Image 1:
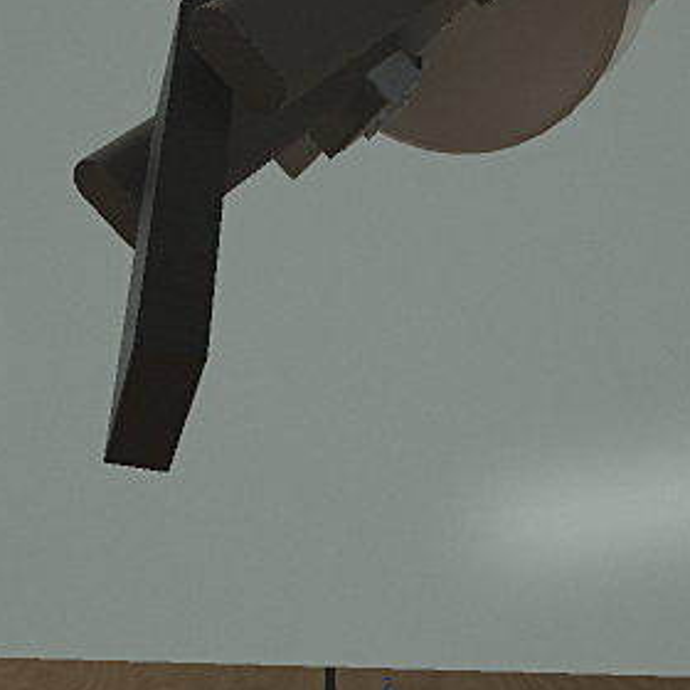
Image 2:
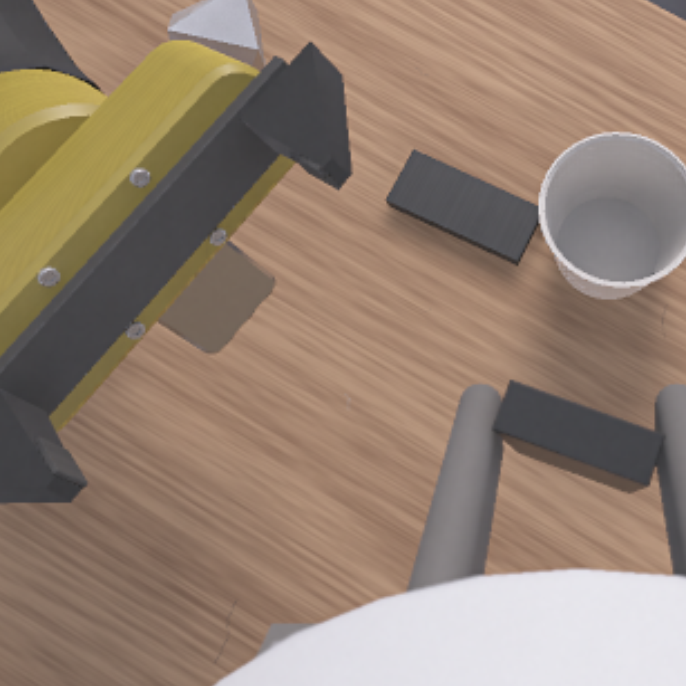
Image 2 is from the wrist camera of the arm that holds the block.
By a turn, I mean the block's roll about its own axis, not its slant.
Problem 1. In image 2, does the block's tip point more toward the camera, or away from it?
away

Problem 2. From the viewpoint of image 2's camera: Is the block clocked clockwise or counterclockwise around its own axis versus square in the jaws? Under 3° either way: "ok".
clockwise

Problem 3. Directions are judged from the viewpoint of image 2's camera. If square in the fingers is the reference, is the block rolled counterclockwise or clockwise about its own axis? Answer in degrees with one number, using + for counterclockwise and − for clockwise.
-19.6
